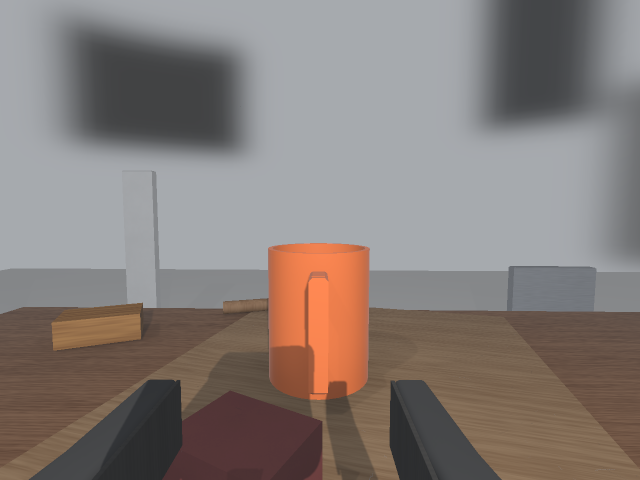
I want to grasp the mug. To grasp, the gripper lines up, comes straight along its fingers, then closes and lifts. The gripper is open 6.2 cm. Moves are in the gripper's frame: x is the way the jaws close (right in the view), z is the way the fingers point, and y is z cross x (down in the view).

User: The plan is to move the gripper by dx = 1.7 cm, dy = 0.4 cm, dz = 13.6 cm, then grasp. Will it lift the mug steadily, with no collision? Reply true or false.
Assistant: true

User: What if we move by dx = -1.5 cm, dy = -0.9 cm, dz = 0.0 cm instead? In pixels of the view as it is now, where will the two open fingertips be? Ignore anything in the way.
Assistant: (129, 383) and (339, 384)

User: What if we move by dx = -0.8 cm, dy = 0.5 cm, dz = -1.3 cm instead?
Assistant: (130, 460) and (367, 461)

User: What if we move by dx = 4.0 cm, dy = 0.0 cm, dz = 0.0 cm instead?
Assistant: (314, 412) and (522, 413)

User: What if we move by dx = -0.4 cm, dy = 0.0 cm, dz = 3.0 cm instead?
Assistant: (202, 366) and (362, 367)
